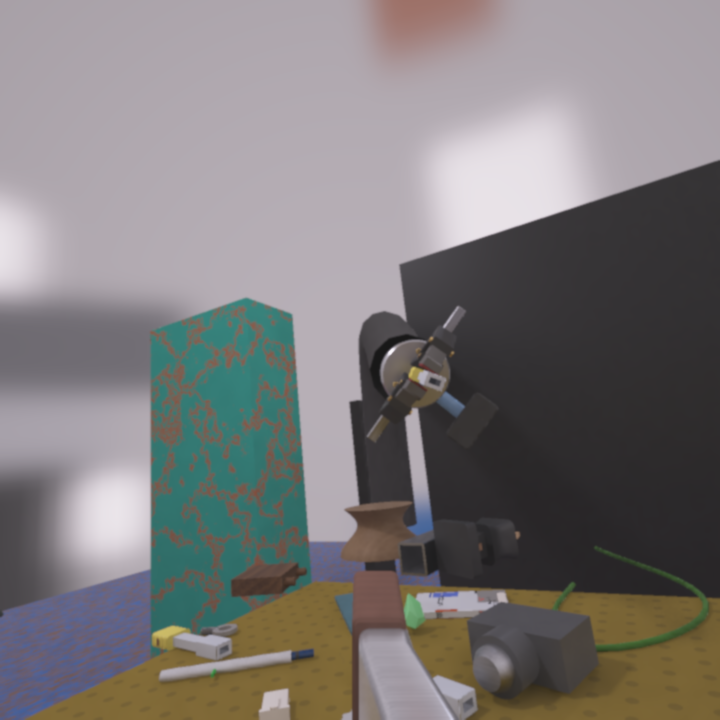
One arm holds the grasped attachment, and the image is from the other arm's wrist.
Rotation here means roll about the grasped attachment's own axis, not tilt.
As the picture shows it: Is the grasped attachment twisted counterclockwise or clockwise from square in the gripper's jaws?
Counterclockwise
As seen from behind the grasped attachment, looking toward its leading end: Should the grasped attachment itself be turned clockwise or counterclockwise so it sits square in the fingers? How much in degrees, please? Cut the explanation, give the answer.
Counterclockwise, 15°
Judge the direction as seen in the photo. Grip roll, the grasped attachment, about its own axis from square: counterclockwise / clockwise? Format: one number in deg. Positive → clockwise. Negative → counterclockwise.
-15
